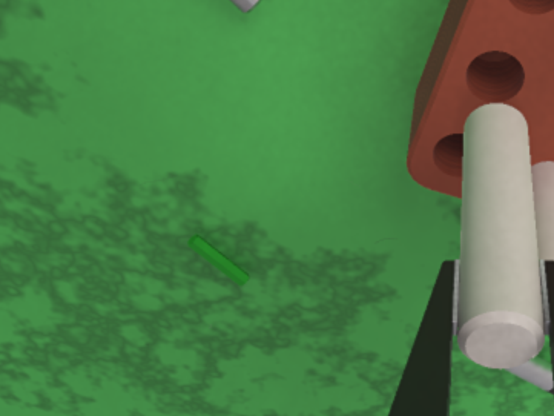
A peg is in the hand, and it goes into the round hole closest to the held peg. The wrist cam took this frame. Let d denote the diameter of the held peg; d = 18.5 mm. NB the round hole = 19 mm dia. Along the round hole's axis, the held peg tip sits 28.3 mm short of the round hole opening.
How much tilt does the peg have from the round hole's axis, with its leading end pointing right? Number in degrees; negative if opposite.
0
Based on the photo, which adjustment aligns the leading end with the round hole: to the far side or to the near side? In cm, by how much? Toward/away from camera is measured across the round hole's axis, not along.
0.00 cm
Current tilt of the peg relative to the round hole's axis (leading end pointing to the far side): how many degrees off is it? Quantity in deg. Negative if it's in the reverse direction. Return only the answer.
0
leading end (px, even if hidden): (495, 127)
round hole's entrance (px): (495, 77)
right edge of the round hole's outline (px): (524, 76)
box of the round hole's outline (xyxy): [465, 50, 524, 102]
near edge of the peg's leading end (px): (495, 105)
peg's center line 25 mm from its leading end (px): (497, 180)
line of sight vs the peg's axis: 34°
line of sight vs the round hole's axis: 30°
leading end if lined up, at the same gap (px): (496, 127)
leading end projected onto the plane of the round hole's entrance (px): (494, 77)
